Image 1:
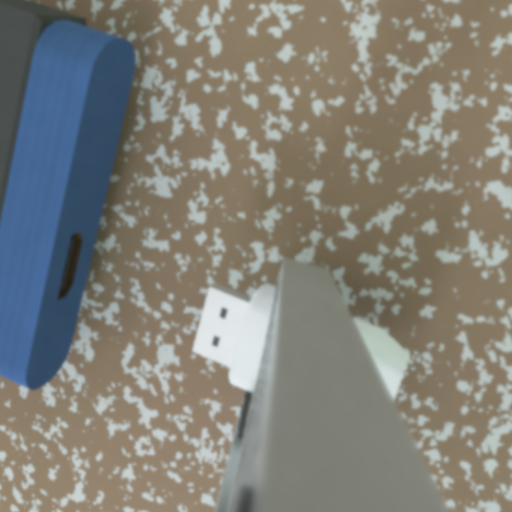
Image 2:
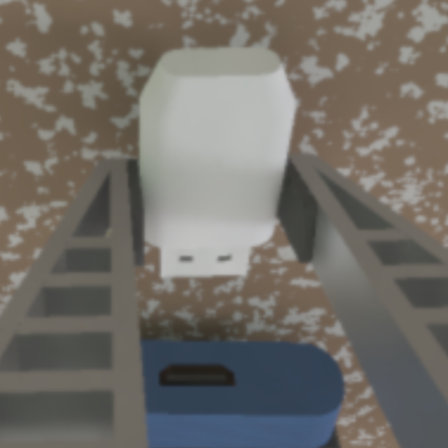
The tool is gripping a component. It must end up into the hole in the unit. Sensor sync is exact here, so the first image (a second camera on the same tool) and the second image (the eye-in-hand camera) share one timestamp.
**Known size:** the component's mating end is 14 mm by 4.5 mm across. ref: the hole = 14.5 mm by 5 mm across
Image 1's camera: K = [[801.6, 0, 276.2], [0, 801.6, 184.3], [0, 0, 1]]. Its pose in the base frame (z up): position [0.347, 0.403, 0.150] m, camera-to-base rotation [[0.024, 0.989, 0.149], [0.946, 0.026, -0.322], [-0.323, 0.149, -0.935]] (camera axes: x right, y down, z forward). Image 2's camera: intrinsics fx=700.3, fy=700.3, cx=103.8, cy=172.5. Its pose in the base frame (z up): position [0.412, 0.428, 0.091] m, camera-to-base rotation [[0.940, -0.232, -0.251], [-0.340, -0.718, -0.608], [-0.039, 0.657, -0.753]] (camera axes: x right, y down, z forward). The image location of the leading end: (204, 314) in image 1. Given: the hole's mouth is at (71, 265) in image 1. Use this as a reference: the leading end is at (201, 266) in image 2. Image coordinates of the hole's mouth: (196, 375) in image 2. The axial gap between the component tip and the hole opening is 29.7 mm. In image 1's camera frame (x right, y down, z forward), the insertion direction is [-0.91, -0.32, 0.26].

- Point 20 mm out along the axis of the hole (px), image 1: (157, 301)
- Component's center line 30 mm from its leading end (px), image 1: (348, 375)
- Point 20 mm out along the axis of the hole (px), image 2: (202, 309)
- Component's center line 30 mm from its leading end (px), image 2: (215, 119)
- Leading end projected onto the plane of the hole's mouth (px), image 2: (193, 368)
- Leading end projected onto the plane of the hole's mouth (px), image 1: (75, 261)

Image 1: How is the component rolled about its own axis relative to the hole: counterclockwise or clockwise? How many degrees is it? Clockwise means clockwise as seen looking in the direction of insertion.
Counterclockwise, 2.7 degrees

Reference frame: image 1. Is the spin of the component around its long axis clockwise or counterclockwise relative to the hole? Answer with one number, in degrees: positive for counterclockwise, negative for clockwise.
2.7

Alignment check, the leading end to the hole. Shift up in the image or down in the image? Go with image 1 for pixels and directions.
Down

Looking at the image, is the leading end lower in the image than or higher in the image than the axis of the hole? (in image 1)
Higher

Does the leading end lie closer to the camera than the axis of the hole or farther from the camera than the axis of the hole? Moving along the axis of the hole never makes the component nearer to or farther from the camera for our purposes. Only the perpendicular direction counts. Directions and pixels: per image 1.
Farther

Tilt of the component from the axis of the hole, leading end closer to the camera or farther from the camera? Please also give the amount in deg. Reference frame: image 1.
Closer, 1.1 degrees

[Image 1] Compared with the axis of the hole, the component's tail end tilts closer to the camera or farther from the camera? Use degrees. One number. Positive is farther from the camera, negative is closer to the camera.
1.1
